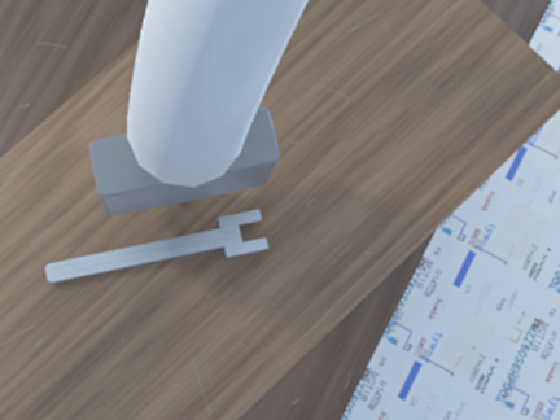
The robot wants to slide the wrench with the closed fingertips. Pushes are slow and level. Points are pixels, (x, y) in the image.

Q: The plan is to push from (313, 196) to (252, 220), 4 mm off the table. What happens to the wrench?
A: It slides along with almost no turn.
